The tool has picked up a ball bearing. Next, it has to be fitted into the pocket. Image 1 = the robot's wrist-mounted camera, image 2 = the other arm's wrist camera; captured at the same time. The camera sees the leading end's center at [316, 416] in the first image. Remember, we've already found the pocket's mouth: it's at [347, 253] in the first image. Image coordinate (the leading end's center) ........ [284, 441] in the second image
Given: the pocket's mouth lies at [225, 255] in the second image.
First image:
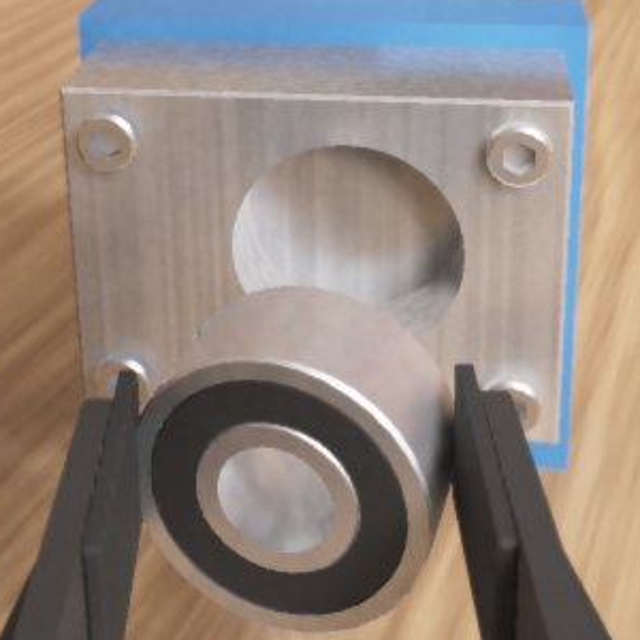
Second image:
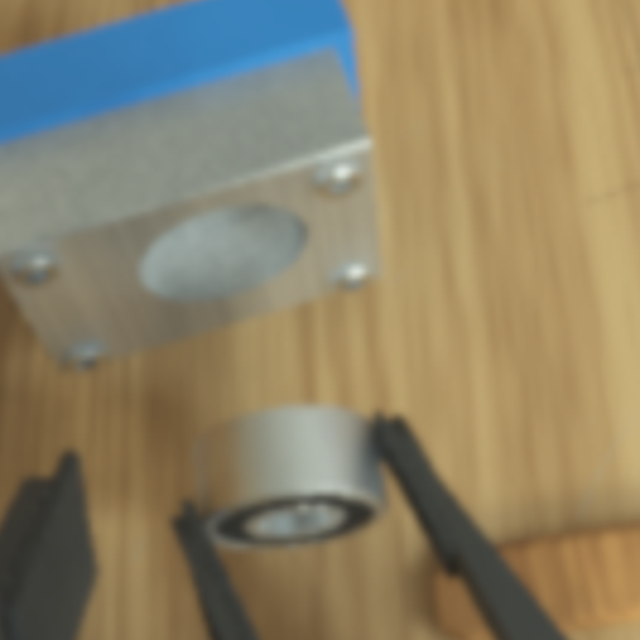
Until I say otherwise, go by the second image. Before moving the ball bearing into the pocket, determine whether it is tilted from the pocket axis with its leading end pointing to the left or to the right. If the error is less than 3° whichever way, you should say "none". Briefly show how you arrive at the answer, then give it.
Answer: Leading end at [284, 441]
10 mm back along its center line: [293, 510]
If it were straight, that would be at [306, 508]
The difference has a component of 12.6 px to the left
At about 7.51 px/mm, that's 12.6 / 7.51 = 1.7 mm
Its back end leans asin(1.7 / 10) = 10° that way, so its leading end points to the right
Final answer: right
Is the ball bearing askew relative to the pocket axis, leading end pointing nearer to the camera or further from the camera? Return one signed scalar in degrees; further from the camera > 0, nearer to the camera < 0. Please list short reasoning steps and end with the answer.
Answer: If it were straight, the ball bearing would be seen about 69° from end-on
It's seen about 69° from end-on
Its back end leans 69 - 69 = 0°
Final answer: 0
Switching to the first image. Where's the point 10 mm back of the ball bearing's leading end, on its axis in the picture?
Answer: [281, 487]
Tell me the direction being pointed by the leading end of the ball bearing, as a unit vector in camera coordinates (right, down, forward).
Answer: [0.31, -0.28, 0.91]
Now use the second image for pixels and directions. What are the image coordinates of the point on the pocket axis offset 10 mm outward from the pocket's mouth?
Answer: [243, 313]
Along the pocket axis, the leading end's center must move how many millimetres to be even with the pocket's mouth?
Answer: 30.6 mm
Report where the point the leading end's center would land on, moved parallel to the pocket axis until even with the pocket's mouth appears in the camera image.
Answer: [226, 255]
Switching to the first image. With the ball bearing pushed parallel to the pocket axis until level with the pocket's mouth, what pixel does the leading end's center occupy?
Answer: [348, 253]
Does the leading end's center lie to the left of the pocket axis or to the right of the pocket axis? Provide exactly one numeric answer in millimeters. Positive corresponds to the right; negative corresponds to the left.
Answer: +0.1
